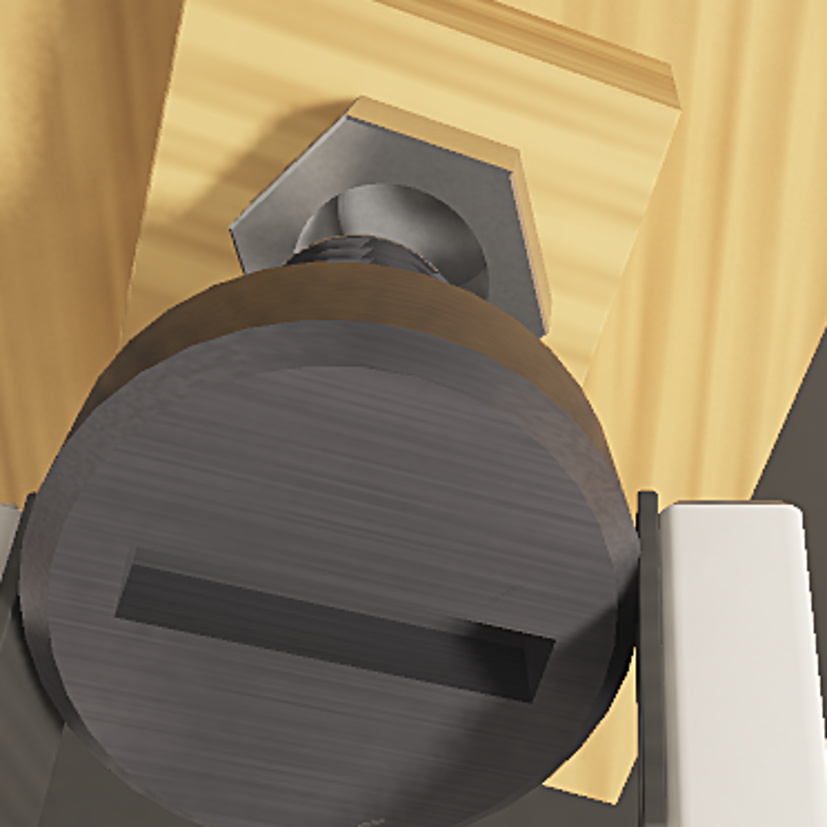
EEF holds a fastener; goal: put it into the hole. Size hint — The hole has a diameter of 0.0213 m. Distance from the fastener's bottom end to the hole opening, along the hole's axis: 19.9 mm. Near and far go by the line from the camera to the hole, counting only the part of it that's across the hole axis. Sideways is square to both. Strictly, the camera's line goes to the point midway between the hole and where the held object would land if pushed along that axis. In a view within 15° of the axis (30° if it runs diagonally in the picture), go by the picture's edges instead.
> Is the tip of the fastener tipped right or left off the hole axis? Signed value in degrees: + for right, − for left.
-7
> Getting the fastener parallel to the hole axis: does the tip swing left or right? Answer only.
right
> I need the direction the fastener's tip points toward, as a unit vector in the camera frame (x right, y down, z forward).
[-0.13, -0.46, 0.88]
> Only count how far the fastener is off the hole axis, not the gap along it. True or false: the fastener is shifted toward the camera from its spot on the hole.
True
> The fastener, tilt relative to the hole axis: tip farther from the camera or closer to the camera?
farther
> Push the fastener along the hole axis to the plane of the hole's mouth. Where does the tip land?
[389, 269]
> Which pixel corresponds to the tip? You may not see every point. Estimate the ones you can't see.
[360, 332]
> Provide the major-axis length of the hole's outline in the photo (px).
201 px
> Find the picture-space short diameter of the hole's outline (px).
184 px
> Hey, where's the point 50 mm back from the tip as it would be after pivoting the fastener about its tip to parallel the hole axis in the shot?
[236, 602]
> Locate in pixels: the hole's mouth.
[391, 281]
